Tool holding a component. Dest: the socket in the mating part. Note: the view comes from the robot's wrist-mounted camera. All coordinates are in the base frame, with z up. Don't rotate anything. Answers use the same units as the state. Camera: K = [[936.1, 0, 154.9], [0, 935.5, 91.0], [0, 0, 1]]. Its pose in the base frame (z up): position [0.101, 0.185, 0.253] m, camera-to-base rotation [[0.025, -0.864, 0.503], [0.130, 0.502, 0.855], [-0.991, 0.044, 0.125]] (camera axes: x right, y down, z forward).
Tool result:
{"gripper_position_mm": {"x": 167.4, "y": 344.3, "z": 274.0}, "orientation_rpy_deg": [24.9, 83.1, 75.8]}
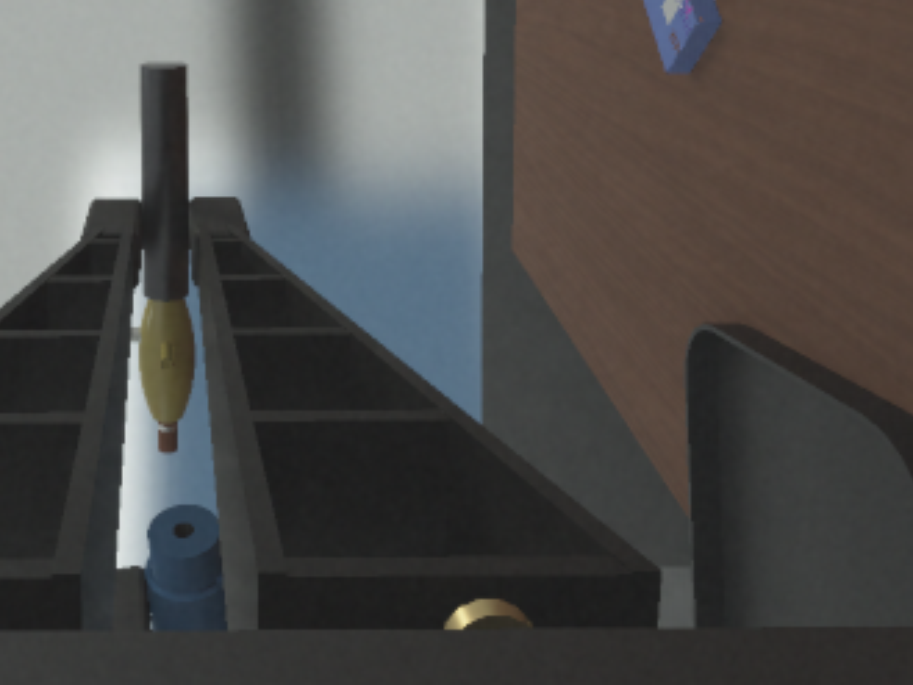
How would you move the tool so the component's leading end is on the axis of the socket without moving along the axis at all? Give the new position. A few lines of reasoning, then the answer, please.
Now at {"x": 167.4, "y": 344.3, "z": 274.0}
Move by {"x": -0.1, "y": -0.2, "z": -1.0}
x: 167.4 - 0.1 = 167.3
y: 344.3 - 0.2 = 344.1
z: 274.0 - 1.0 = 273.0
Answer: {"x": 167.3, "y": 344.1, "z": 273.0}
